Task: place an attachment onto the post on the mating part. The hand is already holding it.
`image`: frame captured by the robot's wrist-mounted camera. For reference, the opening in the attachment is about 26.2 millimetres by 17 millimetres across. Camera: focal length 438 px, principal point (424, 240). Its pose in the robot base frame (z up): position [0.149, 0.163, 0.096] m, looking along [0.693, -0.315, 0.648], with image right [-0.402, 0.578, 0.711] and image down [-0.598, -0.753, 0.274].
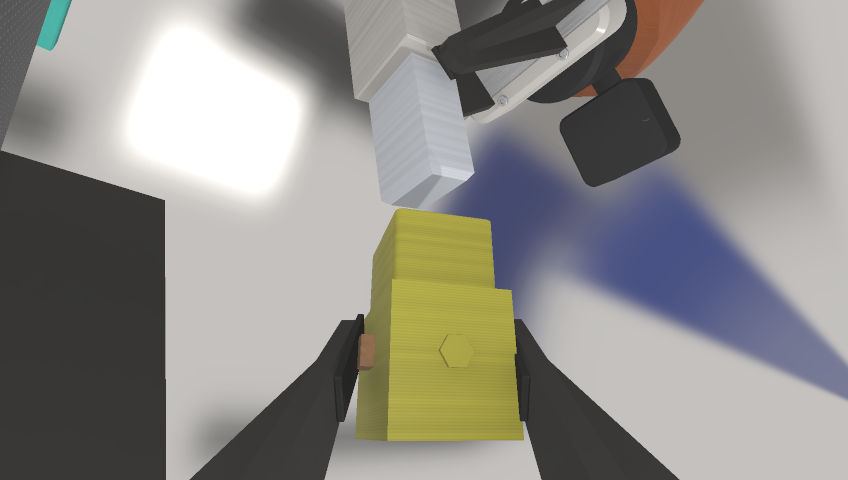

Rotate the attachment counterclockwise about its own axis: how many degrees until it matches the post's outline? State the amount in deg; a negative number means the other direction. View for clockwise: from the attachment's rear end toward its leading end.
-19

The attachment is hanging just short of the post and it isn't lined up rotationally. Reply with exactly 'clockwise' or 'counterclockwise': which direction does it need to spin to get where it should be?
clockwise

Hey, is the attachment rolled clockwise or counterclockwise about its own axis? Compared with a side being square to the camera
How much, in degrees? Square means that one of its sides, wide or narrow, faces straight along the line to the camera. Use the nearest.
Clockwise, 17 degrees

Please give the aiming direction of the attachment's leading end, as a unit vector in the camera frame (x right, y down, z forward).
[0.00, -0.91, 0.41]

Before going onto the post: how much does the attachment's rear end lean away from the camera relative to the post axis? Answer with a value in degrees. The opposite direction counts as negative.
-6

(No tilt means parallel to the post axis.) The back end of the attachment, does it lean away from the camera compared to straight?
No

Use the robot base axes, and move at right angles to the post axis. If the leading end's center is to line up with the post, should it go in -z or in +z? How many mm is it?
+z, 2.2 mm

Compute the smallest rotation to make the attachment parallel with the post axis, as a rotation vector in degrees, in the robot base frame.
[-6, 8, -2]

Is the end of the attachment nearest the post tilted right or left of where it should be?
right

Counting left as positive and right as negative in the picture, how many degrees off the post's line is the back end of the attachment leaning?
8°

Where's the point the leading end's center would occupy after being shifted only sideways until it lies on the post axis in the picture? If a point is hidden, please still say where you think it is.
(434, 239)

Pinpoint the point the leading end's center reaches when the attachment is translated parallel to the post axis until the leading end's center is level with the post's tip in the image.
(419, 193)

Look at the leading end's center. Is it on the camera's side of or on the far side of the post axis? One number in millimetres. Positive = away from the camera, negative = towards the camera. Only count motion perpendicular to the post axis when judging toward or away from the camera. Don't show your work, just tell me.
-0.9

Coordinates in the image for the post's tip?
(427, 193)

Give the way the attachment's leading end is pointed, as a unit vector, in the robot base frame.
[0.83, 0.56, 0.01]

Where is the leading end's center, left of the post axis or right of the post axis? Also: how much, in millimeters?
Left, 2.3 mm

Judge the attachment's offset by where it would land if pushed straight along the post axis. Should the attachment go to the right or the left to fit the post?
It should go to the right.

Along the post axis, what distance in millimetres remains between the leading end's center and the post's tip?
14.8 mm

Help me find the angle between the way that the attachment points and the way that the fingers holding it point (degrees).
52 degrees

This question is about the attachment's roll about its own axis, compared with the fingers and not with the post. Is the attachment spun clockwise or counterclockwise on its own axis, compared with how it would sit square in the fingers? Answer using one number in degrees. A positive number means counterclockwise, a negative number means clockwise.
-17
